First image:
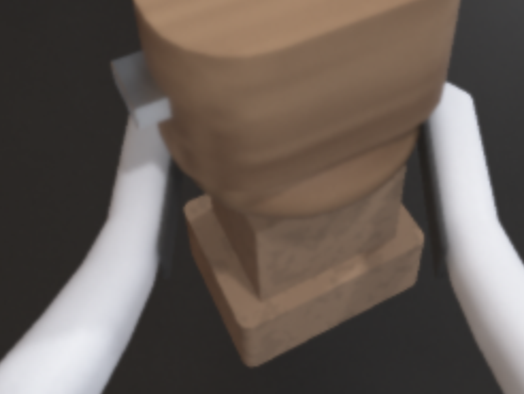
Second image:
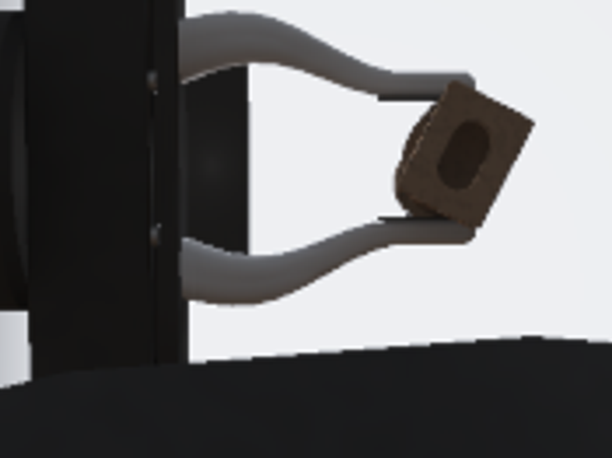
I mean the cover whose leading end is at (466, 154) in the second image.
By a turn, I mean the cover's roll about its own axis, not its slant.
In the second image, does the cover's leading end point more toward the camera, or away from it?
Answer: toward

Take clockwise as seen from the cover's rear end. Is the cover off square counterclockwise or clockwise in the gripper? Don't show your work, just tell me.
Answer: counterclockwise
